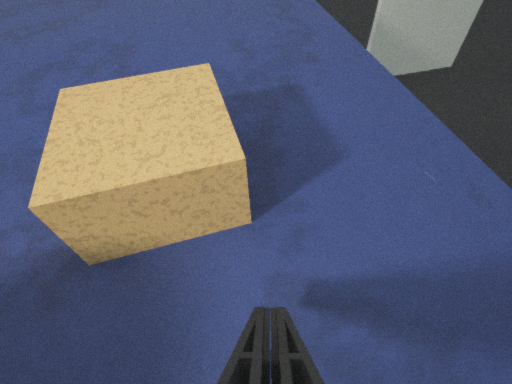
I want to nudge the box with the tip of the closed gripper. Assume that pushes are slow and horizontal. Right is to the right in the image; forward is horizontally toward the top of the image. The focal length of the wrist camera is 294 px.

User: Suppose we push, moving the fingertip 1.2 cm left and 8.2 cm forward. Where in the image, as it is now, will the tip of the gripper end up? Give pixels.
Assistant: [241, 149]

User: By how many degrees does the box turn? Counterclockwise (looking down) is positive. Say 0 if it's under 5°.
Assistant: 30

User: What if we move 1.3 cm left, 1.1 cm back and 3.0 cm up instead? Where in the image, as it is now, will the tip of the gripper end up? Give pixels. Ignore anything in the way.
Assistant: [215, 329]

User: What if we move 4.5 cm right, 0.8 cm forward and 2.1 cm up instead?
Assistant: [425, 263]

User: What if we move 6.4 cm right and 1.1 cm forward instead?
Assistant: [453, 282]

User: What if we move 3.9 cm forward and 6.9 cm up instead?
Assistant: [264, 51]
